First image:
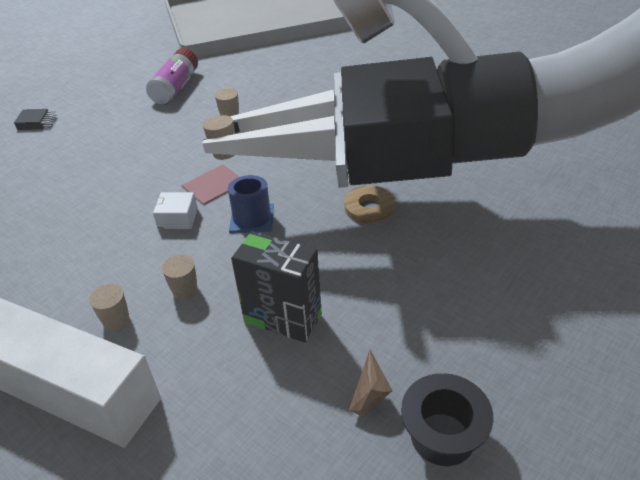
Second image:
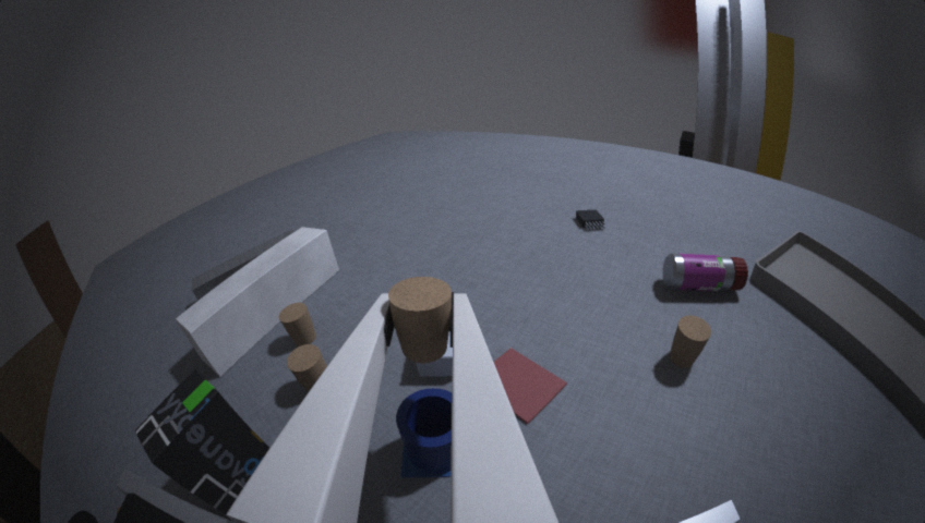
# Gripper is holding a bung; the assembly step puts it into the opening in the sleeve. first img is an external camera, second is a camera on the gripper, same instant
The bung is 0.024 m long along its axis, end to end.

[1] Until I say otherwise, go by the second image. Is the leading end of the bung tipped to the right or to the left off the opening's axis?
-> left

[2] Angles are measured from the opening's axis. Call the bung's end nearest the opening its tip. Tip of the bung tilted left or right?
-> Left

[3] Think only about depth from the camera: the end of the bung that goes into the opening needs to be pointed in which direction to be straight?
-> Away from the camera

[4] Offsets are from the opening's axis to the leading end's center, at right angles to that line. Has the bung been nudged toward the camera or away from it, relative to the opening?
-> Away from it

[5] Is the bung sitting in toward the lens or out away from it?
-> out
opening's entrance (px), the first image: (247, 186)
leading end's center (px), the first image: (225, 153)
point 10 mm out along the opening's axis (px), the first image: (245, 174)
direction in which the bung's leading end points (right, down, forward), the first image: [0.12, 0.79, 0.61]
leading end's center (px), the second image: (424, 347)
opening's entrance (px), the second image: (431, 416)
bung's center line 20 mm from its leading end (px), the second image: (420, 301)
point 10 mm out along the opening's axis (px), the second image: (428, 402)
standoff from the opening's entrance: 27.4 mm
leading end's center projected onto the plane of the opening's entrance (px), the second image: (431, 392)
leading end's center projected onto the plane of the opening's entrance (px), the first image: (230, 187)

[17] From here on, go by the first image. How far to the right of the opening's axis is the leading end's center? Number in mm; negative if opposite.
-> -11.8

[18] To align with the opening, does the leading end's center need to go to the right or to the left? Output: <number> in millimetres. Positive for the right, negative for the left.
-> +11.8
